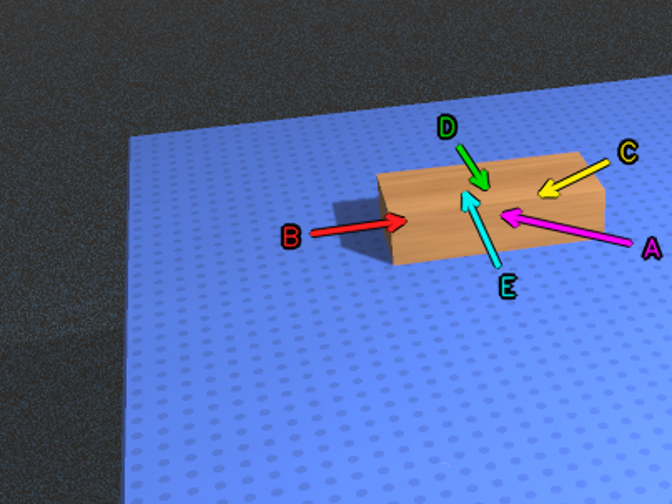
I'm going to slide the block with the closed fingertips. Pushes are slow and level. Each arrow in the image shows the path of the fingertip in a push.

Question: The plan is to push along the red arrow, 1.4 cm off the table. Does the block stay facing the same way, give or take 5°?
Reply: Yes.
